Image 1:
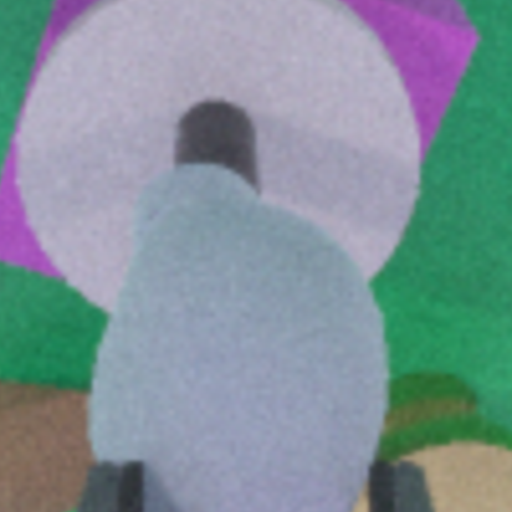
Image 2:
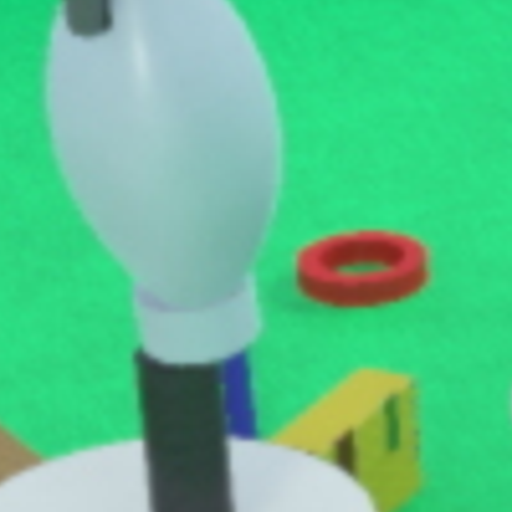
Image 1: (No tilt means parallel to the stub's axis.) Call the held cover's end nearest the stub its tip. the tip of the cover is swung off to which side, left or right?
left

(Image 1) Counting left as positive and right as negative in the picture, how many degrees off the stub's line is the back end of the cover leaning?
-7°

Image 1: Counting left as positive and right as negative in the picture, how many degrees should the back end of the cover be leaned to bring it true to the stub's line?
7°

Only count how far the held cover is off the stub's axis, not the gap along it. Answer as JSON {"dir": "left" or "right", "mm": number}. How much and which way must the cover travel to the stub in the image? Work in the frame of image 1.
{"dir": "right", "mm": 3}

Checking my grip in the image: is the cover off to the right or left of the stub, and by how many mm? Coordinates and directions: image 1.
Left, 3 mm

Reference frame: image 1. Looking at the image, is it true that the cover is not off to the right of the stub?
Yes

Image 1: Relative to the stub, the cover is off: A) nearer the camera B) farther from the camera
A
